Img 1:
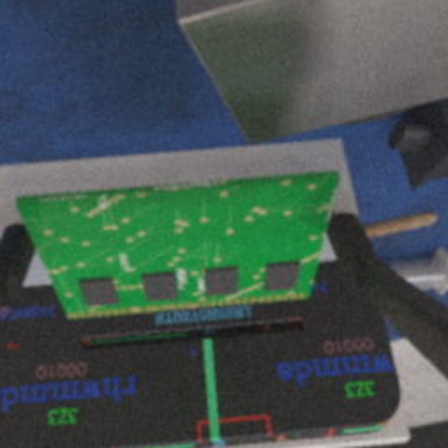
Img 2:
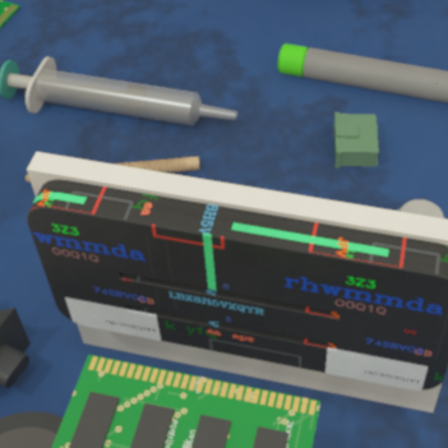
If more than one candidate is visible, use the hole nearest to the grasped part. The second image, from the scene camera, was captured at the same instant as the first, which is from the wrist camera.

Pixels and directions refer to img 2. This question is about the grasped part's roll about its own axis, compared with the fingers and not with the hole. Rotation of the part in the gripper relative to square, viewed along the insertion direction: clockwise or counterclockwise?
Counterclockwise

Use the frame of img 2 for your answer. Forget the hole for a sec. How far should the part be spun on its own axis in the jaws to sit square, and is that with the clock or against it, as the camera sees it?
2 degrees with the clock

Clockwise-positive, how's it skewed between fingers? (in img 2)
-2°

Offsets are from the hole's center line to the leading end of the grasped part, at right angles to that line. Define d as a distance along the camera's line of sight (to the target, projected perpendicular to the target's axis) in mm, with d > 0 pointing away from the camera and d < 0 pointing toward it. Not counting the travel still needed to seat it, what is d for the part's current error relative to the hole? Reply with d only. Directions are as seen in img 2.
-0.8

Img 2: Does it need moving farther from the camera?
Yes.
